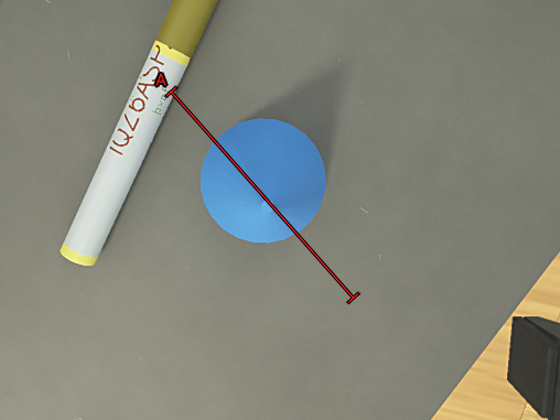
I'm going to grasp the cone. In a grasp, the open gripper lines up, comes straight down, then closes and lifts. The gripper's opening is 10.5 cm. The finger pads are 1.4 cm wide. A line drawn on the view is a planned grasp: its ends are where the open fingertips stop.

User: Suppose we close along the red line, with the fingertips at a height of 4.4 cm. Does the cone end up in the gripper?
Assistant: Yes
